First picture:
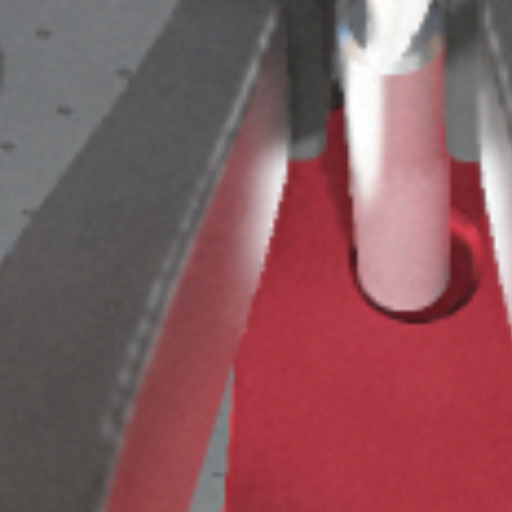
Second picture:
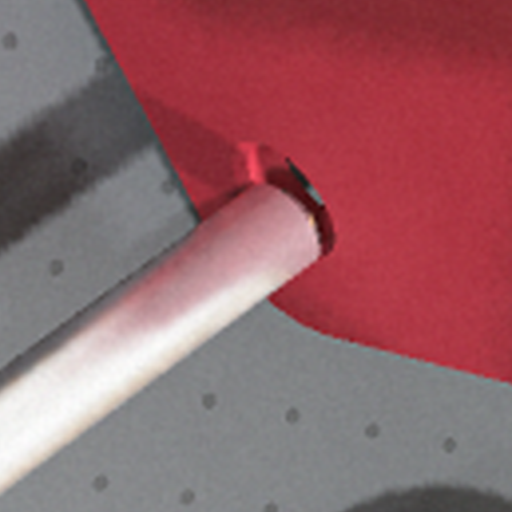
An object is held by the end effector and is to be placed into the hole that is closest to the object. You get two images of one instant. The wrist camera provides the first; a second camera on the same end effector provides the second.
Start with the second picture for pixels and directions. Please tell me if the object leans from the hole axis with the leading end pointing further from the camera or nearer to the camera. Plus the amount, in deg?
0°
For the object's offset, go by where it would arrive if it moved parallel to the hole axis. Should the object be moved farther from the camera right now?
Yes
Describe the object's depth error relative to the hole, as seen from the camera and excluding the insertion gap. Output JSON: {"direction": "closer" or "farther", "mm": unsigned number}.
{"direction": "closer", "mm": 1.1}
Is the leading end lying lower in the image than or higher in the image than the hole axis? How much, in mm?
1.7 mm lower
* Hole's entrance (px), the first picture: [416, 258]
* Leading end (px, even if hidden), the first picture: [404, 271]
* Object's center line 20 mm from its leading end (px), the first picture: [399, 161]
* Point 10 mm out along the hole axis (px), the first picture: [414, 206]
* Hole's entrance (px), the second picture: [282, 199]
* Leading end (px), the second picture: [290, 217]
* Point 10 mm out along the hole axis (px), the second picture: [198, 260]
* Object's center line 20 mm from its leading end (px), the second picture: [119, 343]
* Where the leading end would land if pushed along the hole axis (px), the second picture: [299, 211]
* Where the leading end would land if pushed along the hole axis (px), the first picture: [405, 276]
